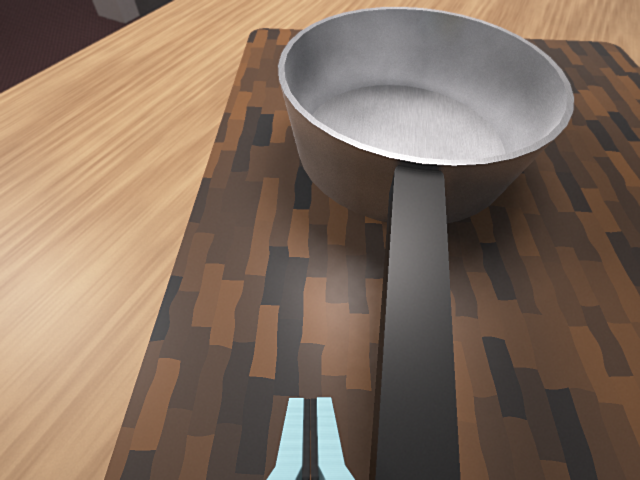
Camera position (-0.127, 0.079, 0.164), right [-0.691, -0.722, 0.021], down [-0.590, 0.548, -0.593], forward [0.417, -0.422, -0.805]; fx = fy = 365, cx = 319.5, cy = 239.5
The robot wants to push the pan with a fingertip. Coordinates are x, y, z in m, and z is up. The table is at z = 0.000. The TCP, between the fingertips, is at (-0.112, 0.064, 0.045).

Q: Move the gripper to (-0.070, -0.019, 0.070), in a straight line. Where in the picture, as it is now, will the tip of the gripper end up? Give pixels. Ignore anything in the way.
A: (395, 158)

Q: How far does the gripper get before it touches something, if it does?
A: All the way

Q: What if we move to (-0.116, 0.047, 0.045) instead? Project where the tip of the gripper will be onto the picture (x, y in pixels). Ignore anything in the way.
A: (359, 387)

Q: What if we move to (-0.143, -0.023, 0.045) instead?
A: (545, 307)

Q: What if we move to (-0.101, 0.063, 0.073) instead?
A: (286, 361)
